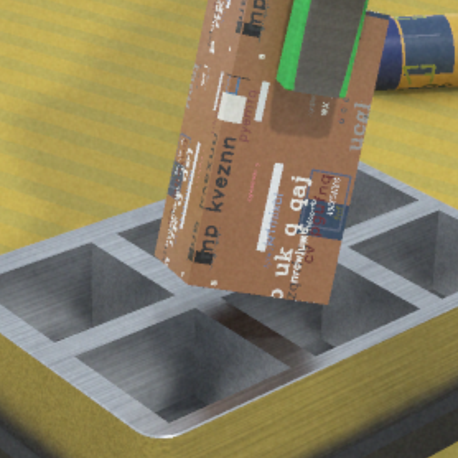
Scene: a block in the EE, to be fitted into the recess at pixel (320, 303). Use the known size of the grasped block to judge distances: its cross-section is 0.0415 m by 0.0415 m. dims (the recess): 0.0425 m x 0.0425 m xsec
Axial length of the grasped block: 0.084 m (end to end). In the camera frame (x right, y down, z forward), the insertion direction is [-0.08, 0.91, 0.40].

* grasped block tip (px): (239, 279)
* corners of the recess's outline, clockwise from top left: (220, 297), (325, 255), (420, 308), (315, 356)
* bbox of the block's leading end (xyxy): [154, 255, 328, 304]
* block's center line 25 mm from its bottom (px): (257, 196)
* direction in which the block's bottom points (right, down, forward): [-0.21, 0.98, 0.04]
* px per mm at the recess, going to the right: 3.3
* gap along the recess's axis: 12.2 mm
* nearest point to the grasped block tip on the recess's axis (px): (322, 267)
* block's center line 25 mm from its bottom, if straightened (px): (241, 203)
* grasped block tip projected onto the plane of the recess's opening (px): (238, 315)
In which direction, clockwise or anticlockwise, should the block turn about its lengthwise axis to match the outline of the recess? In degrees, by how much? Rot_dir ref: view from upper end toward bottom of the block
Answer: 26 degrees anticlockwise
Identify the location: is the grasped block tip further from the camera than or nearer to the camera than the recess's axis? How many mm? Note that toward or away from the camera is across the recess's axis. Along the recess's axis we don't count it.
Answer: 8.7 mm nearer
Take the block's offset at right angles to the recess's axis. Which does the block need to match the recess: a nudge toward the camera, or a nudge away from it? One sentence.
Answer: It needs a nudge away from the camera.
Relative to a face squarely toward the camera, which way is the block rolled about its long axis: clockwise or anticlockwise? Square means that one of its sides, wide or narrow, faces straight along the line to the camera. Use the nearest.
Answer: anticlockwise
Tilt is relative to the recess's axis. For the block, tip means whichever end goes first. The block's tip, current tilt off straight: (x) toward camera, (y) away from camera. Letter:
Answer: x
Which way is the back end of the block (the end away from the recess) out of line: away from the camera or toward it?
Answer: Away from the camera
